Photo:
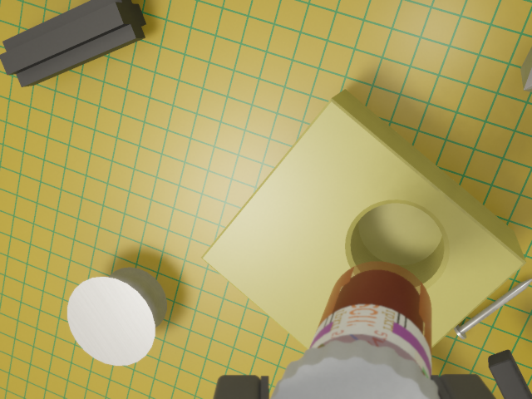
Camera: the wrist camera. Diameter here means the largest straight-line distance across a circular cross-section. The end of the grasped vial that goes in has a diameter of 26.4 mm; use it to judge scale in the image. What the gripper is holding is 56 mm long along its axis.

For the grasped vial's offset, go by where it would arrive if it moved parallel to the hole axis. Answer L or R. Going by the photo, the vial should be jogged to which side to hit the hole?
R
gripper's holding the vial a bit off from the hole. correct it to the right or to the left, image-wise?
to the right
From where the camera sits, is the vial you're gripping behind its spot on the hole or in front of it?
Behind
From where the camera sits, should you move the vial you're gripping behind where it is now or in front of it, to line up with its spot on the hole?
In front
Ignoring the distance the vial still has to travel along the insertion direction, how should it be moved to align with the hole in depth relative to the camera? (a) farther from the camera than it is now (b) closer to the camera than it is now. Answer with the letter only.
b
